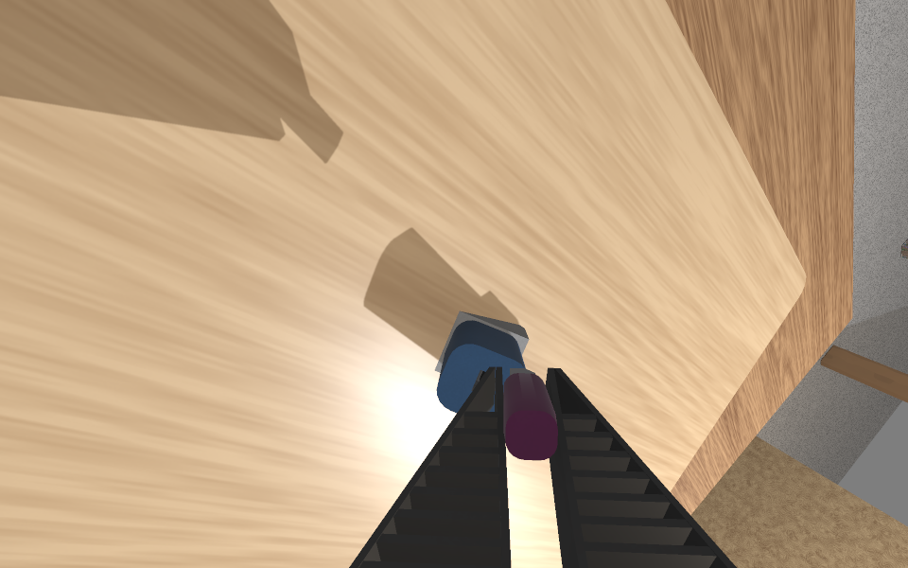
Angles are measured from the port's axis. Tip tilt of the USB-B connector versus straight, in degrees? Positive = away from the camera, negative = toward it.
+8°

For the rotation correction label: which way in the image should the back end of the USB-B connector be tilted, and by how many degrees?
Right, 2°

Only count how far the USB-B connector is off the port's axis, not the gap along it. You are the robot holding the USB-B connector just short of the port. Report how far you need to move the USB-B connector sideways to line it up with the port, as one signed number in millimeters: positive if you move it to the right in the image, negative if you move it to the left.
-11.5 mm

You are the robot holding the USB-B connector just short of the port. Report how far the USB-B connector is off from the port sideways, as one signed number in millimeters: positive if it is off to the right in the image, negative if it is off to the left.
+11.5 mm

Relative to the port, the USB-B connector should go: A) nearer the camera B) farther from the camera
B

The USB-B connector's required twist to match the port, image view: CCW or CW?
CW

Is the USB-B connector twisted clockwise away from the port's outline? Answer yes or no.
No
